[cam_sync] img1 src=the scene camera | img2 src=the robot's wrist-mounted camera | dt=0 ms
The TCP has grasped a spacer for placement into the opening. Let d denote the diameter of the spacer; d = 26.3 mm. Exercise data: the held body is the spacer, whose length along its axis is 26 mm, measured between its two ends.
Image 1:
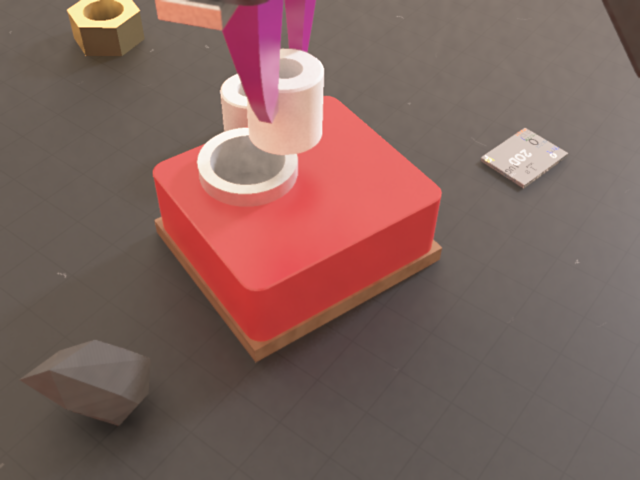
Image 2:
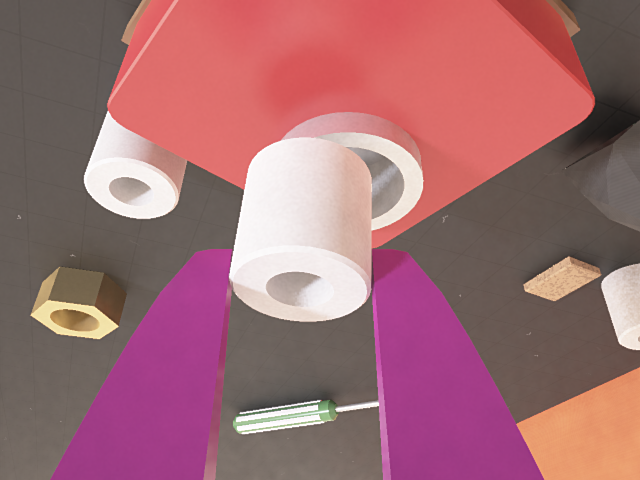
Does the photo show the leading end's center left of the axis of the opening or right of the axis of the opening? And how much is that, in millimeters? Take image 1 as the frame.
right, 14 mm
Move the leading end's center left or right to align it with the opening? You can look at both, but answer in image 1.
left
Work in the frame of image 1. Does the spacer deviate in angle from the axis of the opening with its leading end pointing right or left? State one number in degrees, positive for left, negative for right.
+1
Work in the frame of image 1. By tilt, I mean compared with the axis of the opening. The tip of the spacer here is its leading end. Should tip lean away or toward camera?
away
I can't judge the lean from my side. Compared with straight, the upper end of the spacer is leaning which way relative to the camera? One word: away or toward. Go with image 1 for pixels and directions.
away
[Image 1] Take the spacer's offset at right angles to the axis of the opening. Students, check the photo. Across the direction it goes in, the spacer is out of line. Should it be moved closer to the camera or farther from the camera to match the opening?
Closer
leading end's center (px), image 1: x=285, y=131
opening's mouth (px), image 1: x=247, y=159
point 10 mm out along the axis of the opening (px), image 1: x=246, y=137
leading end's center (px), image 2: x=309, y=182
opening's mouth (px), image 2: x=346, y=188
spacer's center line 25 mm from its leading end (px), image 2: x=300, y=283
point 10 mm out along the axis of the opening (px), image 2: x=346, y=221
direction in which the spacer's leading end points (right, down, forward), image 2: [0.06, -0.81, 0.59]
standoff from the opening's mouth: 9 mm
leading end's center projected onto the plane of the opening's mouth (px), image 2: x=310, y=152
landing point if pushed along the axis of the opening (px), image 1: x=285, y=151
